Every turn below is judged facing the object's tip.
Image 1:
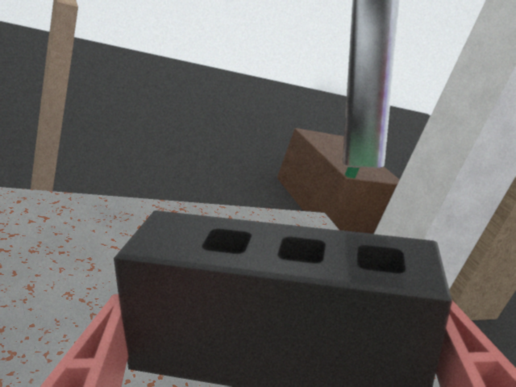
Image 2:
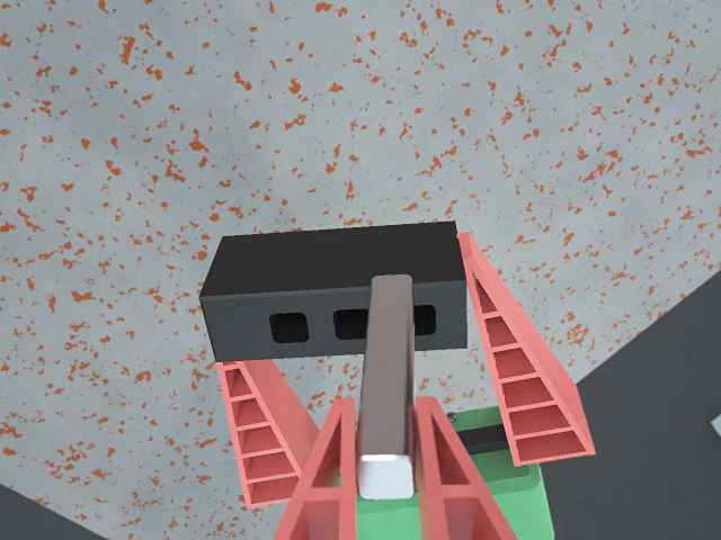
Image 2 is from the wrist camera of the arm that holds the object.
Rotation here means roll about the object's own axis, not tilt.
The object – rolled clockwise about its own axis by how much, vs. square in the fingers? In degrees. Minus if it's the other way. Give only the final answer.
4
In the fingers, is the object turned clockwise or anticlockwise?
clockwise
